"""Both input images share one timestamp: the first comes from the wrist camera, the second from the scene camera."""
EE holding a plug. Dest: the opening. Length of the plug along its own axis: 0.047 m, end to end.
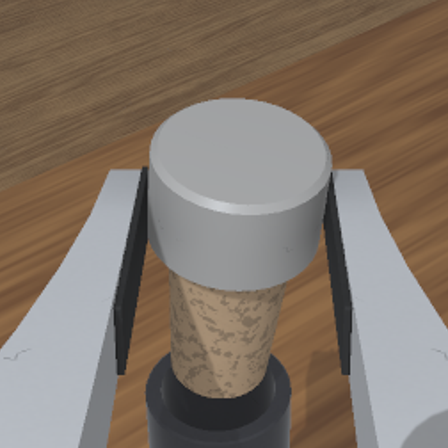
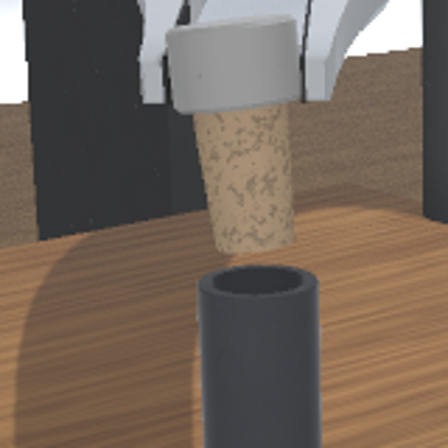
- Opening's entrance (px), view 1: (218, 387)
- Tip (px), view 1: (218, 360)
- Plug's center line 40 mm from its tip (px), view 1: (238, 182)
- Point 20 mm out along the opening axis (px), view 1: (216, 302)
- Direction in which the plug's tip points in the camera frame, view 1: [-0.09, 0.78, 0.61]
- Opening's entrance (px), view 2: (257, 280)
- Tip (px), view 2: (255, 244)
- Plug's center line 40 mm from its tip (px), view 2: (233, 54)
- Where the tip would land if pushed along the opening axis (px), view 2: (256, 279)
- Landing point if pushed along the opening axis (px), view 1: (219, 391)
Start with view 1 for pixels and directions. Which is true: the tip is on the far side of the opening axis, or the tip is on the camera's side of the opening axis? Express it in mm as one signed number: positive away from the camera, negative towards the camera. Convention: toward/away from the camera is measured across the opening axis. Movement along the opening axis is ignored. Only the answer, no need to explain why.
-1.1
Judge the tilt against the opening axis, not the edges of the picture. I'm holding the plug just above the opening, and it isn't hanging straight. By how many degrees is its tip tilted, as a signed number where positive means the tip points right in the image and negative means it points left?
-5°
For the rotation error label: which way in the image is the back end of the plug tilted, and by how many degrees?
Right, 5°
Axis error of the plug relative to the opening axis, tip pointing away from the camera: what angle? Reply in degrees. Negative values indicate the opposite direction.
4
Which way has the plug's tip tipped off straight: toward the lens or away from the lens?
Away from the lens, by 4°.
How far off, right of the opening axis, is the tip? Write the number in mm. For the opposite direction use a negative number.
0.2
